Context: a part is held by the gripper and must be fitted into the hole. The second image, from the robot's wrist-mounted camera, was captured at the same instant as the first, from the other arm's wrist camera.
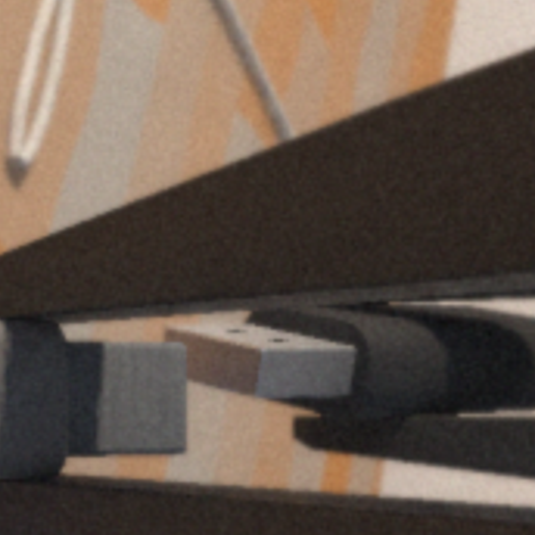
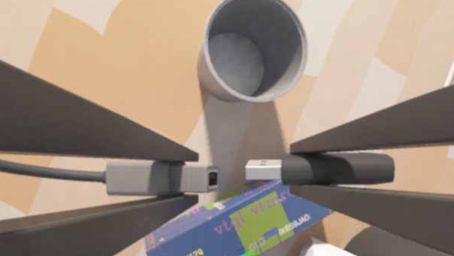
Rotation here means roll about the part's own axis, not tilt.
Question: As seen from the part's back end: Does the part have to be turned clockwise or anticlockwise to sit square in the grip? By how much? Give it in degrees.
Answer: clockwise, 12 degrees
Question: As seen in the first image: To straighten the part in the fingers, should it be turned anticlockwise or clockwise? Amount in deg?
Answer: anticlockwise, 12 degrees
